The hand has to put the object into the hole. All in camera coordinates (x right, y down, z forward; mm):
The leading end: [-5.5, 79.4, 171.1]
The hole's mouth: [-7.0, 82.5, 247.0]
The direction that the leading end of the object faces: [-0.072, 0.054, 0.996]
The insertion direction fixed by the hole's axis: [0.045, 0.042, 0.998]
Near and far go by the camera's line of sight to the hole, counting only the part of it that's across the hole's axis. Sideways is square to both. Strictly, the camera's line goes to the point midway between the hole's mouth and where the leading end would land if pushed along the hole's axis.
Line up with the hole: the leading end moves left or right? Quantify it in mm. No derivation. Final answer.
left, 4.8 mm

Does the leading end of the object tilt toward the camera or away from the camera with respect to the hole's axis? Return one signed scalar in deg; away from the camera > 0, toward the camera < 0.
2

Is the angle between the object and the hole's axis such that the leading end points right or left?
left
